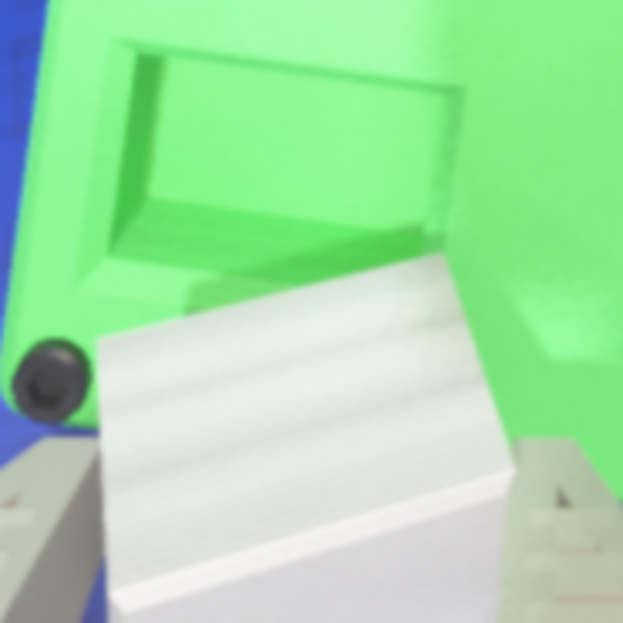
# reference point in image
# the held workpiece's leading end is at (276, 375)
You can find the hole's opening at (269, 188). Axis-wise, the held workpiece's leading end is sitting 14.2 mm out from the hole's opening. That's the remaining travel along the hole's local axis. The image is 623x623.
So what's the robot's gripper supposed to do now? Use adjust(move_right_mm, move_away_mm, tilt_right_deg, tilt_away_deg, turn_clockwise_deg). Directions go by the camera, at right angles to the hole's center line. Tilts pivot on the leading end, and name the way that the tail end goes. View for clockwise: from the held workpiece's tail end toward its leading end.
adjust(-5.7, -5.2, -24, -6, 8)

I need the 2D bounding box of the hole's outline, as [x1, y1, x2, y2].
[99, 62, 440, 315]

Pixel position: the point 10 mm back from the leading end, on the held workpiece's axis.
(297, 494)

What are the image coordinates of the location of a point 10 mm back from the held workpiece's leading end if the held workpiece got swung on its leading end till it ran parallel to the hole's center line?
(245, 470)

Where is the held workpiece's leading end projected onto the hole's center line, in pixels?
(229, 287)

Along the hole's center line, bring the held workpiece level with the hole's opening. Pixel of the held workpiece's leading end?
(310, 267)
